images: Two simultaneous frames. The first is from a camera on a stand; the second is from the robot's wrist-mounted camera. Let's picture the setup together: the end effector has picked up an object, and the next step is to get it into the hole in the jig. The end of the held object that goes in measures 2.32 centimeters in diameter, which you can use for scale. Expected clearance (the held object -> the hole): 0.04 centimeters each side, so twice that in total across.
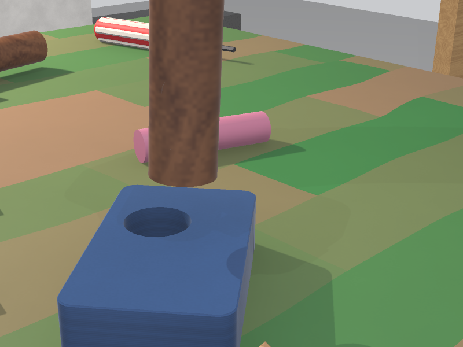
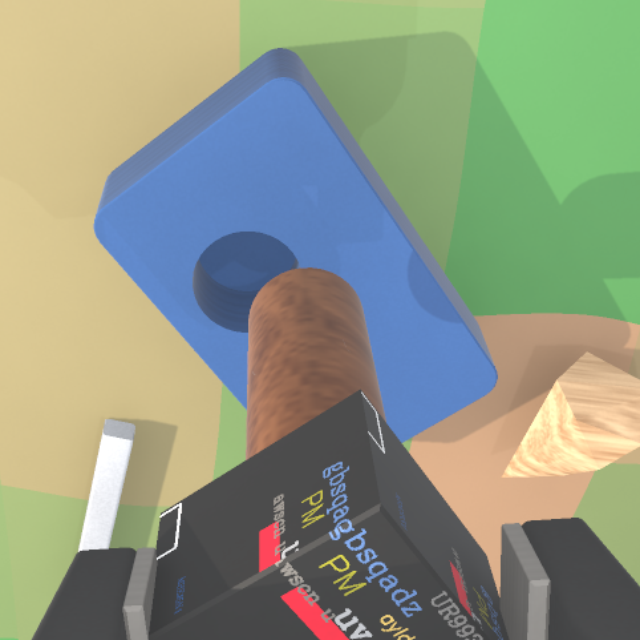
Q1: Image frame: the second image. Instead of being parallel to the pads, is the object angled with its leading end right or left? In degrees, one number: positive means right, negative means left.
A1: 1

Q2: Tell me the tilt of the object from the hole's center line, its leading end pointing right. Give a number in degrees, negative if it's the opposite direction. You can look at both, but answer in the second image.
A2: 1

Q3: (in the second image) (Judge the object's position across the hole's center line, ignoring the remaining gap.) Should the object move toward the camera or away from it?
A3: away

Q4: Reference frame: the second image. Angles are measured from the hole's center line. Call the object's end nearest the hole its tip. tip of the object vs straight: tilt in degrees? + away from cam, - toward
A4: +4°

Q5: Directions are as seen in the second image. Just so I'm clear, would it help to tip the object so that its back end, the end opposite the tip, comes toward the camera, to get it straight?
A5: No
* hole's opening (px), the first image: (157, 221)
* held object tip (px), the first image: (182, 175)
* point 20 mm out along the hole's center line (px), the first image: (156, 169)
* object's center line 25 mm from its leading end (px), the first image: (184, 102)
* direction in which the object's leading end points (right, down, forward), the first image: [-0.04, 0.94, 0.33]
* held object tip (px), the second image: (306, 322)
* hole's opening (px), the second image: (247, 283)
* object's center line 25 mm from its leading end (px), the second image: (311, 381)
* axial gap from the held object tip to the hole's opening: 20.8 mm
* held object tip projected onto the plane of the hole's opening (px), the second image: (301, 276)
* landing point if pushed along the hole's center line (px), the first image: (183, 230)
